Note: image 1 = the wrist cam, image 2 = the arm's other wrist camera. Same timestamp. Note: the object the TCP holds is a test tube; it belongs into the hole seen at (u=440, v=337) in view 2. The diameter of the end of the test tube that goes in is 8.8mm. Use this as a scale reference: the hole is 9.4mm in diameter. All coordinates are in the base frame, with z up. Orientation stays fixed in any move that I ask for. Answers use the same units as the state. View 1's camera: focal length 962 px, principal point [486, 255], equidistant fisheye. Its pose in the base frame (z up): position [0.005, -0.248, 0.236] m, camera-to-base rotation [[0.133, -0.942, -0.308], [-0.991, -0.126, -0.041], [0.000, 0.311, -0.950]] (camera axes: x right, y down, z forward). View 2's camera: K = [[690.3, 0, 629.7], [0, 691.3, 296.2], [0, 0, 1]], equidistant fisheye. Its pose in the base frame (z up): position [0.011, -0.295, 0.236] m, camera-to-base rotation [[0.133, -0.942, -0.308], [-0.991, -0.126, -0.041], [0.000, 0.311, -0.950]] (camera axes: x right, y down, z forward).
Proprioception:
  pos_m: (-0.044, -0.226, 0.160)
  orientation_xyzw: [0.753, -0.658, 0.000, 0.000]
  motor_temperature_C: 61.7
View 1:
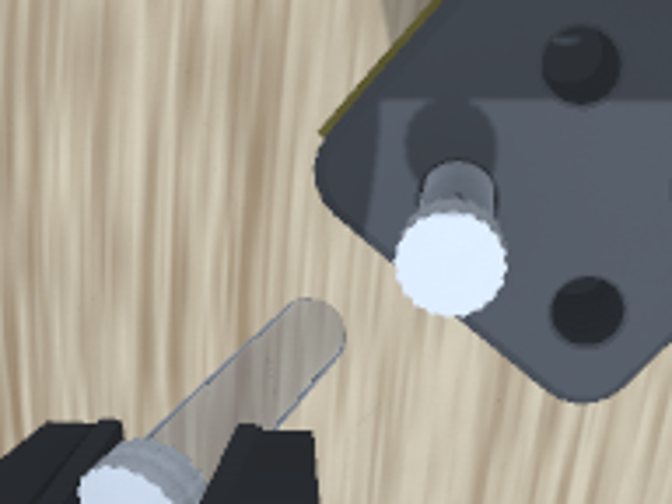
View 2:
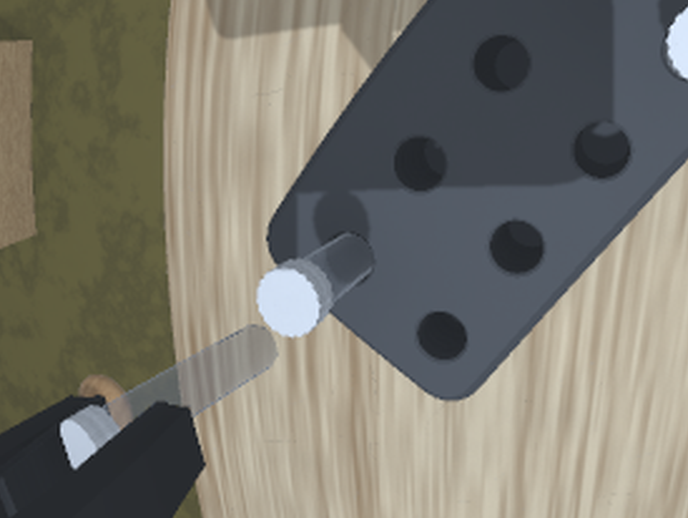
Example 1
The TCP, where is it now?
(-0.044, -0.226, 0.160)
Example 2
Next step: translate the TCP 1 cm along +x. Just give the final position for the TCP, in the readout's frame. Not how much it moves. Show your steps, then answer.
Now at (-0.044, -0.226, 0.160)
Move by (0.010, 0.000, 0.000)
x: -0.044 + 0.010 = -0.034
y: -0.226 + 0.000 = -0.226
z: 0.160 + 0.000 = 0.160
Answer: (-0.034, -0.226, 0.160)
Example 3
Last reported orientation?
[0.753, -0.658, 0.000, 0.000]
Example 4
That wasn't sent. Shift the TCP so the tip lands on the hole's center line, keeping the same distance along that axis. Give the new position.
(-0.040, -0.259, 0.160)
